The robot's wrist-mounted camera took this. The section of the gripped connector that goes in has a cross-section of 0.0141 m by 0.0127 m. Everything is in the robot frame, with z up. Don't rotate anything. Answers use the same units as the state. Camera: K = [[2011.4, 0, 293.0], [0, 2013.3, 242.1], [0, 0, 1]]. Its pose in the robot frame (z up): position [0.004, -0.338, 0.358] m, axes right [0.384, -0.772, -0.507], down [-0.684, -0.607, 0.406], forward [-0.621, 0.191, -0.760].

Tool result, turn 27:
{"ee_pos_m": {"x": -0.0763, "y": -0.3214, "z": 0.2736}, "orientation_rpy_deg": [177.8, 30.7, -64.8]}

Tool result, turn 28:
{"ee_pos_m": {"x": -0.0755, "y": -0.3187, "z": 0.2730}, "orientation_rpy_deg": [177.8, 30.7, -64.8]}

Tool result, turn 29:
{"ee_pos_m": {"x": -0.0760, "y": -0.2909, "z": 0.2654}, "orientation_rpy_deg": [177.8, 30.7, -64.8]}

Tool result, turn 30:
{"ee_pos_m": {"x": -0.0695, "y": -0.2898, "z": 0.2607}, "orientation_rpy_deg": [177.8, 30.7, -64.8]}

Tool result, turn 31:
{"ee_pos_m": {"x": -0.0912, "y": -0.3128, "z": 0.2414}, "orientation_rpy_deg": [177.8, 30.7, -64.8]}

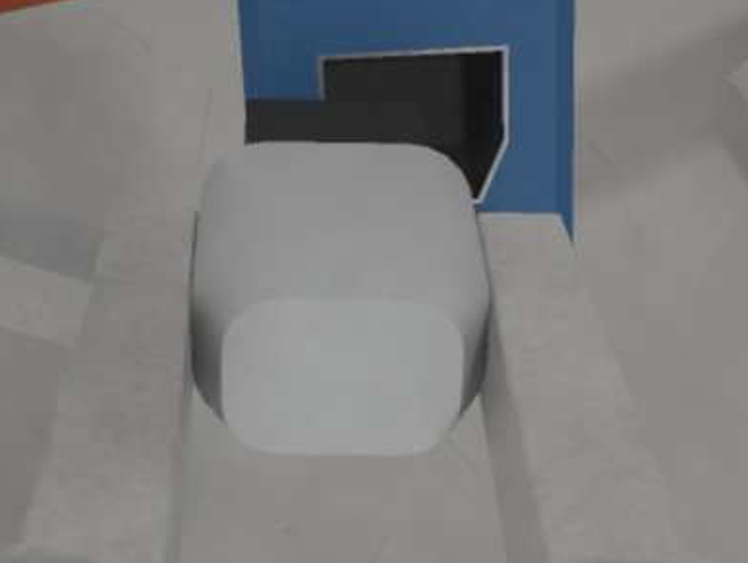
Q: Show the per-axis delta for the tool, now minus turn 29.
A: {"x": -0.0152, "y": -0.0219, "z": -0.0240}
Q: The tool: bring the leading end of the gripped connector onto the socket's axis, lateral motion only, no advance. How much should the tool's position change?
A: {"x": 0.0054, "y": -0.0039, "z": -0.0036}
